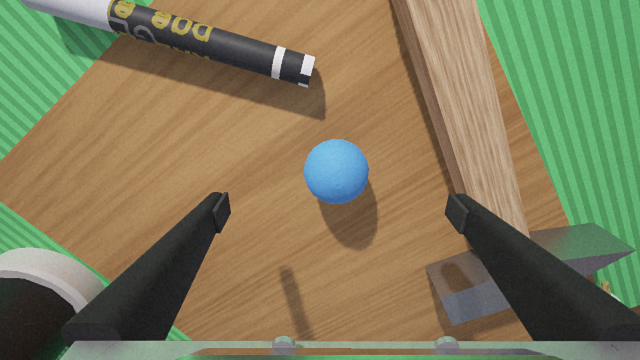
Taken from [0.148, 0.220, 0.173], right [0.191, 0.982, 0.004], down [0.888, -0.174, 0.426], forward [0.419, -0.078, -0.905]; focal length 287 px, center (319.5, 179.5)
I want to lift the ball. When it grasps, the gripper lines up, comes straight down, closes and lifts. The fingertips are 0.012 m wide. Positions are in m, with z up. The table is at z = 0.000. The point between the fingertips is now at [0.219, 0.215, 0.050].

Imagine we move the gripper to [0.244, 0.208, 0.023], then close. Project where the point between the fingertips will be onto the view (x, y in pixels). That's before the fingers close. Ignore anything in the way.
[329, 218]

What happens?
The fingers miss it, and close on air.

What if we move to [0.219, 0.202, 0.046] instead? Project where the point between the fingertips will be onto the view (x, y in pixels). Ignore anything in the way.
[312, 203]

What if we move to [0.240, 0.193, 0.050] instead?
[303, 244]

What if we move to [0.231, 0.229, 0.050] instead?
[369, 218]

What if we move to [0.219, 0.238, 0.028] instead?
[376, 176]

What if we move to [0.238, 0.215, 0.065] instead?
[346, 253]

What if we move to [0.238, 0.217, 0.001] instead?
[340, 191]

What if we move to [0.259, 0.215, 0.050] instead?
[350, 264]
